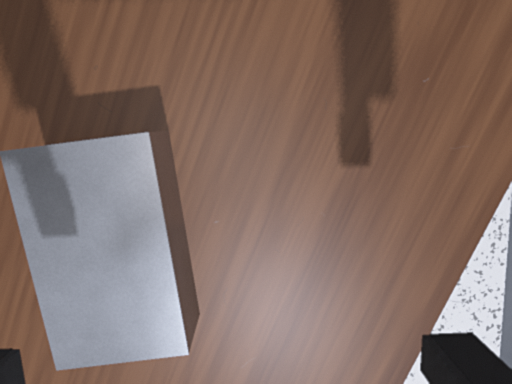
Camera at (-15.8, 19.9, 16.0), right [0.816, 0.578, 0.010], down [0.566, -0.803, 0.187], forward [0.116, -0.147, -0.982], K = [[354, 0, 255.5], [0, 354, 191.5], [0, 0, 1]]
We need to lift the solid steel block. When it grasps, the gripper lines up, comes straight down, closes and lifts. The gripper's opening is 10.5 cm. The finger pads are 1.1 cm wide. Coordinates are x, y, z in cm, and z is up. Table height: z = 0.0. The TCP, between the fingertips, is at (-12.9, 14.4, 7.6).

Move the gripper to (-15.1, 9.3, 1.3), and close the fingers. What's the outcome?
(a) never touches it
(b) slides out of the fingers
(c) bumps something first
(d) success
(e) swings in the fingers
e

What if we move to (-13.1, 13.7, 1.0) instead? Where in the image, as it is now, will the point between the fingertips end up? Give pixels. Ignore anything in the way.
(222, 274)
